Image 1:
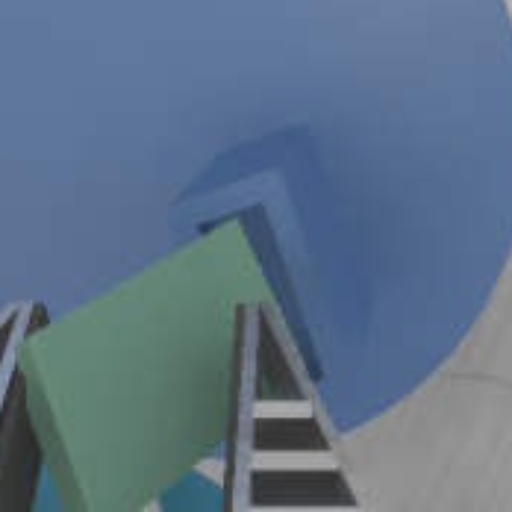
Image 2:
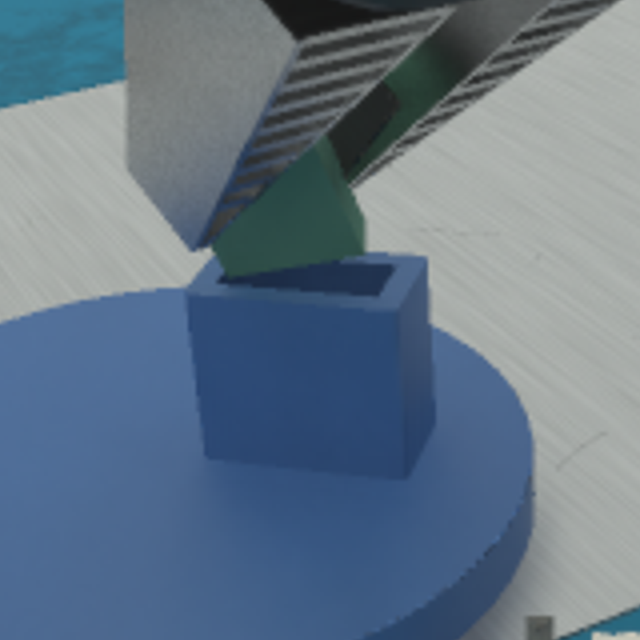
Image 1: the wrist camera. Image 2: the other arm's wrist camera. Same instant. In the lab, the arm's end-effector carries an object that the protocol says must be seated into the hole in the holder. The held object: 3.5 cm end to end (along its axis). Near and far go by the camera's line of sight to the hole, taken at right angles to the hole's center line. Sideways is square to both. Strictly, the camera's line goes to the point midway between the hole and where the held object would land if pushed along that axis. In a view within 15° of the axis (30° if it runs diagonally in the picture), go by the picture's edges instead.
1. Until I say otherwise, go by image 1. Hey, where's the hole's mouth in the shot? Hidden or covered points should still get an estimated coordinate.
(259, 300)
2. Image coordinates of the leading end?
(260, 296)
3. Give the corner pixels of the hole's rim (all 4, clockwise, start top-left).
(196, 225), (263, 201), (324, 379), (255, 401)
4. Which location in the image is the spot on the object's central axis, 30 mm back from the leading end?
(84, 418)
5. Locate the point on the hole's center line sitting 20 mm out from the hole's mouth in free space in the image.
(226, 372)
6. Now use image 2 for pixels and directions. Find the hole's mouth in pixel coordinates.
(306, 274)
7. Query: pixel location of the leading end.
(298, 251)
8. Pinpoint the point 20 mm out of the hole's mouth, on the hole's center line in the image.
(296, 150)
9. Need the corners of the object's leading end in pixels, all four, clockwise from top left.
(235, 247), (361, 227), (362, 254), (234, 275)
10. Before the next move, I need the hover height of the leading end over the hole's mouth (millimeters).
3.1 mm
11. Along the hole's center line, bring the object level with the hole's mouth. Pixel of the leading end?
(299, 269)
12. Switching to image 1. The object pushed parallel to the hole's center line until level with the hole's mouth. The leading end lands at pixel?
(264, 286)
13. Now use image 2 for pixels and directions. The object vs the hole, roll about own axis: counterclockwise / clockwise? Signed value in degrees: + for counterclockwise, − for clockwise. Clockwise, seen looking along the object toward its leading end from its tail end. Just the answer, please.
12
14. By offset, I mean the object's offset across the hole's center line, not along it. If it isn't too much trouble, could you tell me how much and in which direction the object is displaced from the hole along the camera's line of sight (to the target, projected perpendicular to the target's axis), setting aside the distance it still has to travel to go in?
1.8 mm away from the camera
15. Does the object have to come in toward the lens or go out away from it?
in
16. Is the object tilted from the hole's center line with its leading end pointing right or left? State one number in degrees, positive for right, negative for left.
14
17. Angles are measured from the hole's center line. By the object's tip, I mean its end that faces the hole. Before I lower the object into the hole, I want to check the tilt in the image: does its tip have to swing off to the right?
No
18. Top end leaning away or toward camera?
toward
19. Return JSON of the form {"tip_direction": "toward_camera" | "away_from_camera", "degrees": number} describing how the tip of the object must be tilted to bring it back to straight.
{"tip_direction": "toward_camera", "degrees": 28}
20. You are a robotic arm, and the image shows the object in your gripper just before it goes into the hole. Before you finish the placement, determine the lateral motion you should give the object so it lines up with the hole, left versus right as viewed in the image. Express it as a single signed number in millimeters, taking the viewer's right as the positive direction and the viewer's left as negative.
+1.0 mm
